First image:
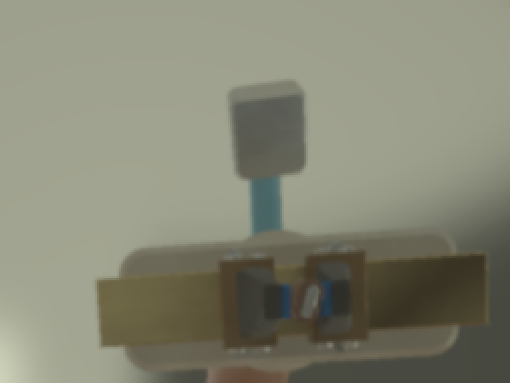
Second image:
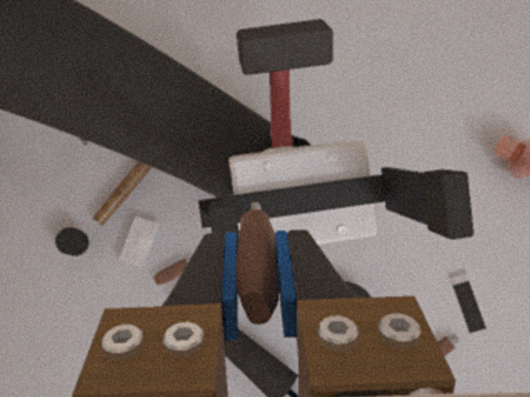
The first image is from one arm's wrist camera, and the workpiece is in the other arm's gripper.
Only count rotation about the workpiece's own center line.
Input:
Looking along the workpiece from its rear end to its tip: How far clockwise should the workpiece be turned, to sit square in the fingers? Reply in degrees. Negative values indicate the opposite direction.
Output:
+18
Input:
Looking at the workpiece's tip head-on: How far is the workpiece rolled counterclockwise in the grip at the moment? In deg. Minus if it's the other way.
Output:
-18
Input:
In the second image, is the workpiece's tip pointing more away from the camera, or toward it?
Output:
Away
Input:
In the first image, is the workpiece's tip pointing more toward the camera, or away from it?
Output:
Toward
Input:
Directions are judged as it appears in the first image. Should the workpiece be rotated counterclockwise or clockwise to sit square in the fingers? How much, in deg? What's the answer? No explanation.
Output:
18° counterclockwise
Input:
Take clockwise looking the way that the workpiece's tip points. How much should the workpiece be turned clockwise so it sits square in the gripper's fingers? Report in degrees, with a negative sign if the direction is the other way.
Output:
+18
